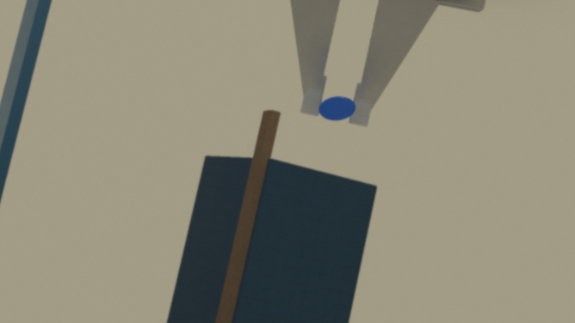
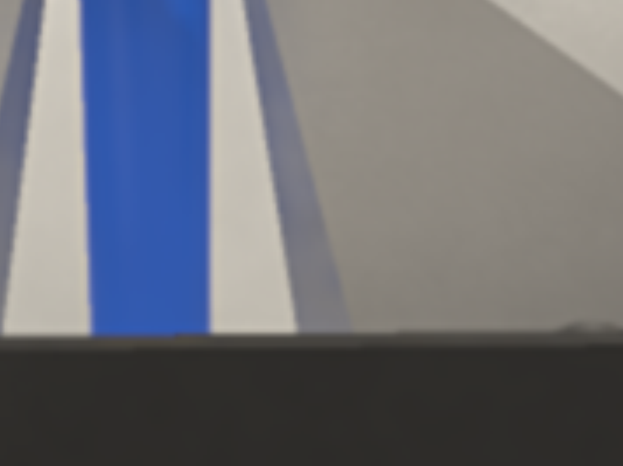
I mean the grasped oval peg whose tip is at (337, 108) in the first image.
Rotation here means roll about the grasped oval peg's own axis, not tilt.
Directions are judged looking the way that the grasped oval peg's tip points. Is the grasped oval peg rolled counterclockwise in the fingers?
No

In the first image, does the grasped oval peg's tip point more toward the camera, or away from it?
Toward

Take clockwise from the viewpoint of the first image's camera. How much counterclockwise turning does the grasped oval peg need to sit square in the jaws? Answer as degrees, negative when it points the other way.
-19
